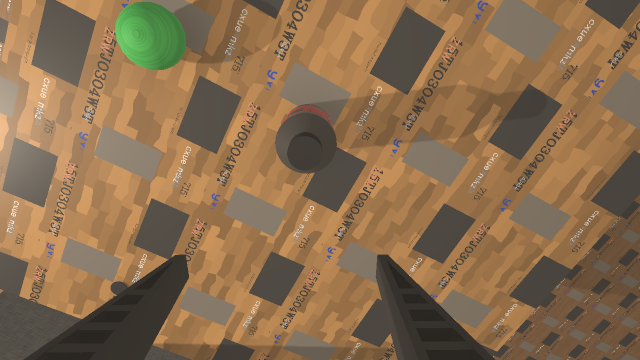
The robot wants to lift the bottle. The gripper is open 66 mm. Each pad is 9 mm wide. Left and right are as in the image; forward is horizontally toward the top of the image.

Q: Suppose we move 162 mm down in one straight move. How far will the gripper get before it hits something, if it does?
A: All the way

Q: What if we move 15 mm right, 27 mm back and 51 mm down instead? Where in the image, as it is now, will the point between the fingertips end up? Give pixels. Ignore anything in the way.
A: [321, 253]

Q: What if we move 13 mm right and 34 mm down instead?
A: [318, 221]
